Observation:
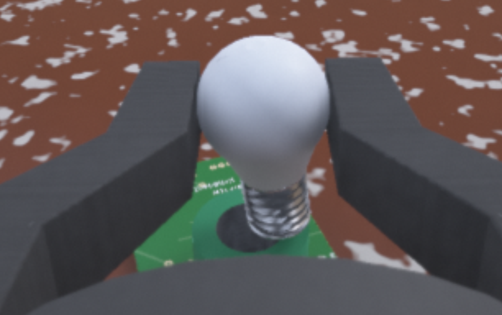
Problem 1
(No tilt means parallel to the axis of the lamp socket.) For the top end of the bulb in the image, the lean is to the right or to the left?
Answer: left
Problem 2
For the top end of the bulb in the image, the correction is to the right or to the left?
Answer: right
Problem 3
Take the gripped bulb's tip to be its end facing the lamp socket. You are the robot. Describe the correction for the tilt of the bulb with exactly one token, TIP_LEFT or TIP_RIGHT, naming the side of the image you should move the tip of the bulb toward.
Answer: TIP_LEFT
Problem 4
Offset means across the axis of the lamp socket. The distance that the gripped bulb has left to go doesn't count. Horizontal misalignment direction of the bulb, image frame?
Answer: right
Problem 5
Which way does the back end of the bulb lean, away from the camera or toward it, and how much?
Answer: Toward the camera, 2 degrees.
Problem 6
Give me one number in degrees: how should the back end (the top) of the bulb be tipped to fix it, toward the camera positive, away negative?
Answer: -2°
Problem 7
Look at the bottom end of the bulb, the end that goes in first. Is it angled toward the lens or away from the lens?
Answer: away
